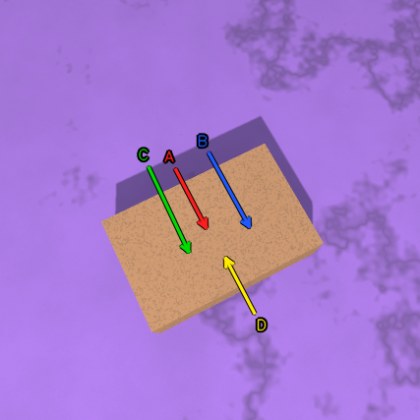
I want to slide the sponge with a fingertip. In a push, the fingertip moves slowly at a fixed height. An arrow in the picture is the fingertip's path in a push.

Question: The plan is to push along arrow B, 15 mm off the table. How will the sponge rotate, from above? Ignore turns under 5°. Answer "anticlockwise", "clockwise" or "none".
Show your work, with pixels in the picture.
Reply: The push goes from [208, 153] to [249, 226].
In the picture, it goes mostly down.
The center of mass is at [212, 238].
The push's line passes right of the center of mass.
Pushing down, right of the center of mass, turns it clockwise.
Answer: clockwise
